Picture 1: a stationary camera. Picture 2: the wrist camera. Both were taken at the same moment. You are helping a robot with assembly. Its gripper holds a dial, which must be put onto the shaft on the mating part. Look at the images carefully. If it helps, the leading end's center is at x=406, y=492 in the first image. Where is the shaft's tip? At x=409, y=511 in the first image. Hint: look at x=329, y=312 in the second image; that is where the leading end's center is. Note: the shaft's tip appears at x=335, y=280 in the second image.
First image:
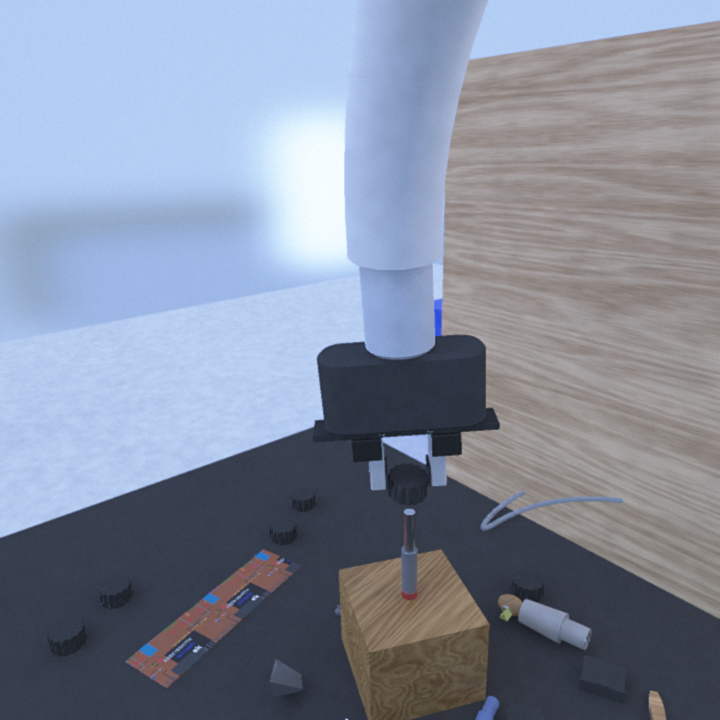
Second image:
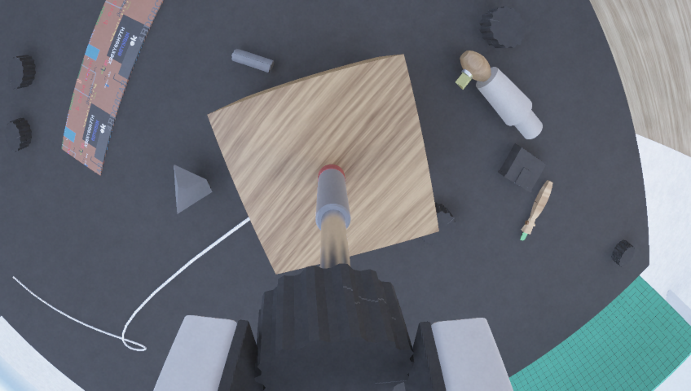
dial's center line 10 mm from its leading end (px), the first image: x=407, y=482
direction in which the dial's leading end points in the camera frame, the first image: [-0.04, 0.88, 0.46]
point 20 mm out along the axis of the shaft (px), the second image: x=338, y=338
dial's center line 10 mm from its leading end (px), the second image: x=333, y=351
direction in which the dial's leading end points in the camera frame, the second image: [-0.12, -0.53, 0.84]
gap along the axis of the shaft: 15 mm
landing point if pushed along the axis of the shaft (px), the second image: x=328, y=271
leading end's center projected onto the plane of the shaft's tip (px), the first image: x=406, y=509
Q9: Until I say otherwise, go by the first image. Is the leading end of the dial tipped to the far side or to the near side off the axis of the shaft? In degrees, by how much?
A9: 8.0 degrees to the far side
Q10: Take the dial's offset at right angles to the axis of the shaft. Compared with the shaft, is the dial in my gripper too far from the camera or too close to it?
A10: It's too far from the camera.
